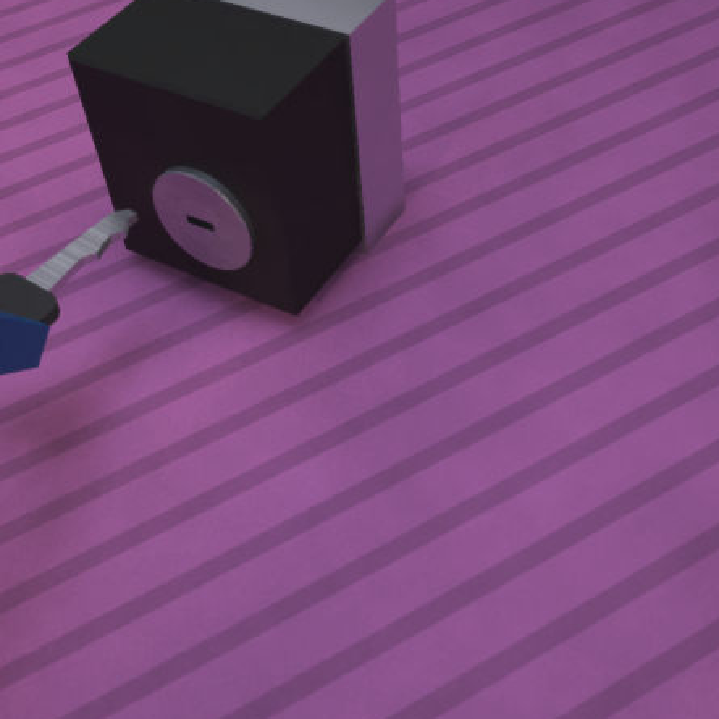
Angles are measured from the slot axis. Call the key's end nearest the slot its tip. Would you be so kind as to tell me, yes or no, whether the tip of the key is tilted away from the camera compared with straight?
No
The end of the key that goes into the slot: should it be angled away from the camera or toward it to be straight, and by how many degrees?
Away from the camera, 2°
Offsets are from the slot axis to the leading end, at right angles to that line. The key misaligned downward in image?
No
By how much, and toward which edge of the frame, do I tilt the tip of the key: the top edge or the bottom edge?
5° toward the top edge
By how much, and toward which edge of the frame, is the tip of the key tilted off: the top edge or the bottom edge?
5° toward the bottom edge
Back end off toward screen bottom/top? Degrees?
Toward screen top, 5°
